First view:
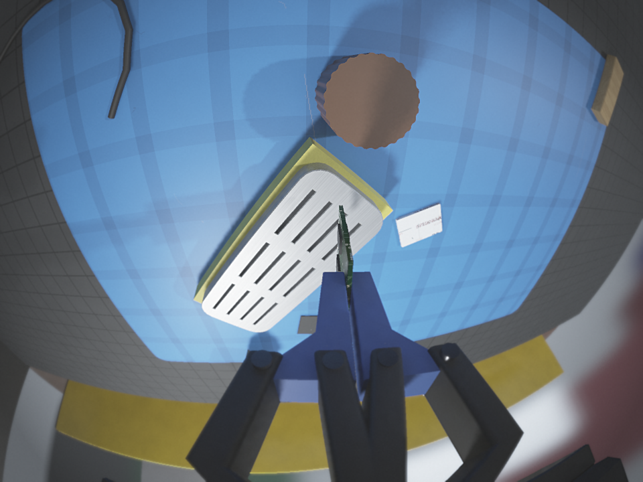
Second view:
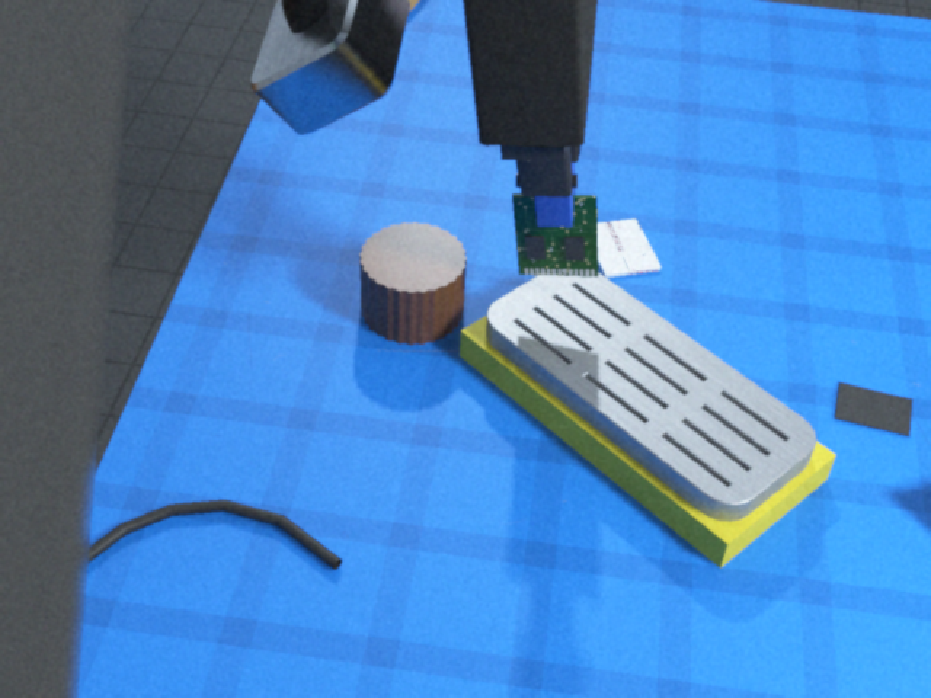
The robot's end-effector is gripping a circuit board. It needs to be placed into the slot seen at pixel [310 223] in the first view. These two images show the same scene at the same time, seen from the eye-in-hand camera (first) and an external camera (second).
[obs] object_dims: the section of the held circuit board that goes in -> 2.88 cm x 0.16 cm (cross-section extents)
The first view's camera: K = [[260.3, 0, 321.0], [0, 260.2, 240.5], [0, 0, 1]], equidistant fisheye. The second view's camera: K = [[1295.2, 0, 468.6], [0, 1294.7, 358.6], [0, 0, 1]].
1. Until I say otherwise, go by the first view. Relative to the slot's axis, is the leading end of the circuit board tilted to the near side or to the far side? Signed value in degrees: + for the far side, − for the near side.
9
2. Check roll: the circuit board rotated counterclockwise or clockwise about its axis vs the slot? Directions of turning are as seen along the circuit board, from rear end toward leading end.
counterclockwise
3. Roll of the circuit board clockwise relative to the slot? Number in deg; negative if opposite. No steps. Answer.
-41
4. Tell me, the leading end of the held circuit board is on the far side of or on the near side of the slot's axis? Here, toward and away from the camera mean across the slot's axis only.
near side
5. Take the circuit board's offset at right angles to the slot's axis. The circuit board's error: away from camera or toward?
Toward the camera.
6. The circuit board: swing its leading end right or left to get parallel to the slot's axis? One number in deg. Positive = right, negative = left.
-6
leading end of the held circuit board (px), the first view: (339, 235)
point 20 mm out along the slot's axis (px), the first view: (316, 249)
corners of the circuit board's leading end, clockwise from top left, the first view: (338, 204), (342, 205), (340, 262), (336, 262)
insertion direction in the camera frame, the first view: [-0.14, -0.60, 0.78]
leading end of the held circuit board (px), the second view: (558, 274)
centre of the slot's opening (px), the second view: (561, 328)
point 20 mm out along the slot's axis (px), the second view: (567, 287)
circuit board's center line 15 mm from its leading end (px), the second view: (557, 246)
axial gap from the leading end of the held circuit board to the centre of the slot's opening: 16.0 mm
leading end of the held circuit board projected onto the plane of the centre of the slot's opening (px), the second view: (554, 306)
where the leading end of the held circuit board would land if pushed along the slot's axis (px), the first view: (333, 216)
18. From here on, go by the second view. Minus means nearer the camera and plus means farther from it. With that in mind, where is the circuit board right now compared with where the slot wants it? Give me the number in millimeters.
+10.8 mm
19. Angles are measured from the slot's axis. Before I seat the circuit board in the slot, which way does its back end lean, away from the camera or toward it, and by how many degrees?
Toward the camera, by 8 degrees.
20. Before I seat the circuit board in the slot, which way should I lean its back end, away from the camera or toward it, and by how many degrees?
Away from the camera, by 8 degrees.
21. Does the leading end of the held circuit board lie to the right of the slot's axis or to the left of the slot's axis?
left
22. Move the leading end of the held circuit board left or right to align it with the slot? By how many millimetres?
right, 3.7 mm
